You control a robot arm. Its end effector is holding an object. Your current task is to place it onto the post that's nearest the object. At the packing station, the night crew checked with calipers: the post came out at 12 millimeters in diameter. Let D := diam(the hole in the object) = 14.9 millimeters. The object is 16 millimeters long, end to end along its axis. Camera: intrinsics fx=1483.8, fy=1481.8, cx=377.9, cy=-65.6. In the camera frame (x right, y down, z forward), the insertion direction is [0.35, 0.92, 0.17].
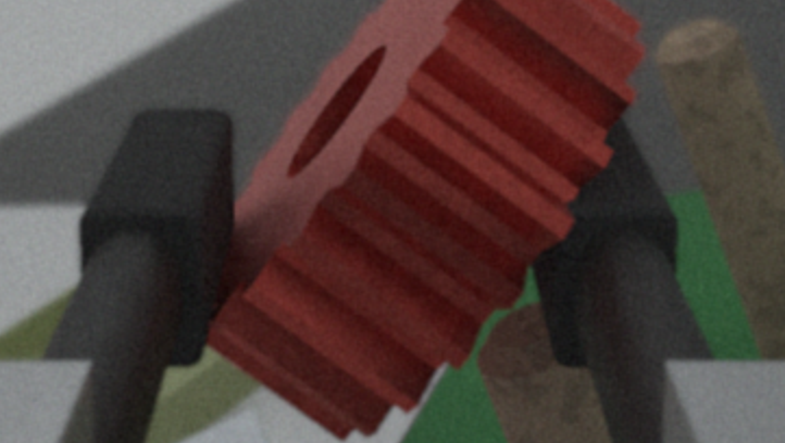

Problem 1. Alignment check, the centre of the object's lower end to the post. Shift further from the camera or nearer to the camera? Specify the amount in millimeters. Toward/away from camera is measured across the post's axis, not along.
1.5 mm further
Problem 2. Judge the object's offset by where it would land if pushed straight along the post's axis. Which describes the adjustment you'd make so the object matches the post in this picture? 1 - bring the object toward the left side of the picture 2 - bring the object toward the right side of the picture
2
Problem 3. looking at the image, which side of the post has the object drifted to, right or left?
left
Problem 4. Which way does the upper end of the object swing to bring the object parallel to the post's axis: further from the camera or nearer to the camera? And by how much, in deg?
2.6° nearer
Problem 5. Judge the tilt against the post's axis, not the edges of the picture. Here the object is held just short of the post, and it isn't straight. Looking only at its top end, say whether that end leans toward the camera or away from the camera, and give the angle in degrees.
Away from the camera, 2.6°
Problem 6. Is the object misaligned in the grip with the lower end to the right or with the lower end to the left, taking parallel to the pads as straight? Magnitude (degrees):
52.3° right
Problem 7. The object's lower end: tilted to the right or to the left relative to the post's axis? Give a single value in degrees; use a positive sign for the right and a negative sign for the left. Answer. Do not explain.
31.4
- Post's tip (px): (529, 323)
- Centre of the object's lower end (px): (477, 216)
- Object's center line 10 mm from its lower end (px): (391, 151)
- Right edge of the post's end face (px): (569, 308)
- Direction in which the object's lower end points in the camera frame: [0.79, 0.60, 0.11]
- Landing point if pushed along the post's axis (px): (523, 333)
